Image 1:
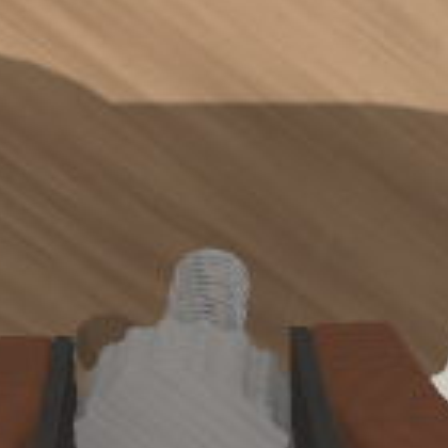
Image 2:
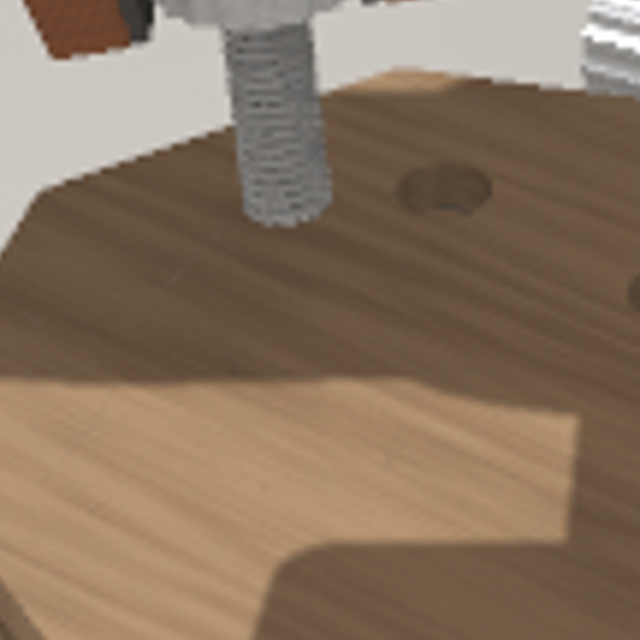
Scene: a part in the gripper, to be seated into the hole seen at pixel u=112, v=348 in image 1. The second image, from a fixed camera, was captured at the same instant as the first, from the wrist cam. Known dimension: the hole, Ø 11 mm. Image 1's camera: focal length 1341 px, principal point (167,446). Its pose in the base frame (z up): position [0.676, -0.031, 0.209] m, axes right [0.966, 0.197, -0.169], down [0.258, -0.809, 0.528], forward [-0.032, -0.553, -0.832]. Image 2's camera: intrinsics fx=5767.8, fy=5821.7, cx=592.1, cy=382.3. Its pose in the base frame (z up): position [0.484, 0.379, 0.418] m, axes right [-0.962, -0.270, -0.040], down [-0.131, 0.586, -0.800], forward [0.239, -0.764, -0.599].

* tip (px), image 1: (212,280)
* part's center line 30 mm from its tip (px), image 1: (186,422)
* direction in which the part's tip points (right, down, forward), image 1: [0.12, -0.62, 0.78]
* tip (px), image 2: (288,204)
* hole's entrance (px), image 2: (443,190)
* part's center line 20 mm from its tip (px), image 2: (267,41)
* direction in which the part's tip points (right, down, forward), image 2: [0.08, 0.86, 0.51]
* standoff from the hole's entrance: 9.1 mm
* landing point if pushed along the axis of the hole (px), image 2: (293,272)
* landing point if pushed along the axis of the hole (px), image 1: (221,251)
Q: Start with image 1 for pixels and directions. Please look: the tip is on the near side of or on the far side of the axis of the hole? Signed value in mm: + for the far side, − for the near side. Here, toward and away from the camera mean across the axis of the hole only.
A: -20.0
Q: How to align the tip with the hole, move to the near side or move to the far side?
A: far side
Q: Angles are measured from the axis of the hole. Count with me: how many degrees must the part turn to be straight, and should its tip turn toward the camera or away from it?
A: 5 degrees, away from the camera.
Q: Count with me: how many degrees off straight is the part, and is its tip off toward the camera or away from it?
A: 5 degrees, toward the camera.
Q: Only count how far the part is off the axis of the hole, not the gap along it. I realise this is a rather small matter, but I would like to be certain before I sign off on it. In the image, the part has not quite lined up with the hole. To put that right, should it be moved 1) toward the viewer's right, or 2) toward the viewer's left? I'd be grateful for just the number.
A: 2
